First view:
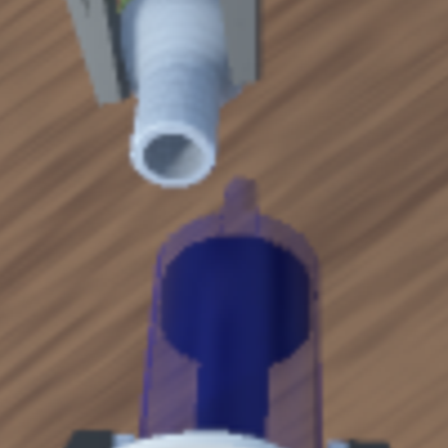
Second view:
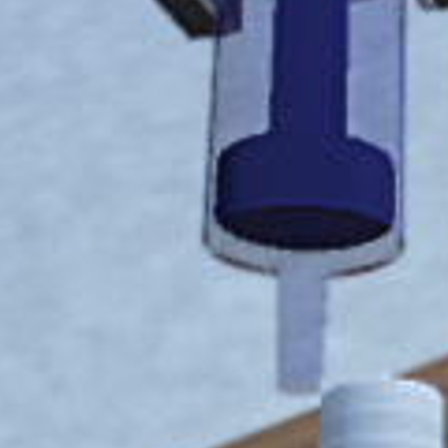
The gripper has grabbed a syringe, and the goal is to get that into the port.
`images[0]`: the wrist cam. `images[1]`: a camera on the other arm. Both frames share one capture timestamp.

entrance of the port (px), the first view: (173, 157)
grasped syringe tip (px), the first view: (241, 189)
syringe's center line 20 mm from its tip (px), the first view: (236, 293)
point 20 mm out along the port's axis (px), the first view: (162, 258)
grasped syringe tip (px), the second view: (298, 389)
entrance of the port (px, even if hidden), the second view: (382, 394)
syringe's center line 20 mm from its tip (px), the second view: (304, 210)
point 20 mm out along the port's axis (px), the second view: (383, 208)
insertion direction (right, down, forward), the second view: [-0.01, 0.92, -0.39]
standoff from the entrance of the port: 2 mm
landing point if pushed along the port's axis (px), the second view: (297, 410)
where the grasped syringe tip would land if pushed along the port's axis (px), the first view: (242, 179)

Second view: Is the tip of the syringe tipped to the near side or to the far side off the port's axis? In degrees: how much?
0°

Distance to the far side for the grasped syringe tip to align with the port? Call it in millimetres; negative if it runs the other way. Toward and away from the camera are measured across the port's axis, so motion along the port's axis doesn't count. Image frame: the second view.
-6

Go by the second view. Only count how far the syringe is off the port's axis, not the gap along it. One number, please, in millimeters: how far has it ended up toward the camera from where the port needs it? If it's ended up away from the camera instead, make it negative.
-6 mm
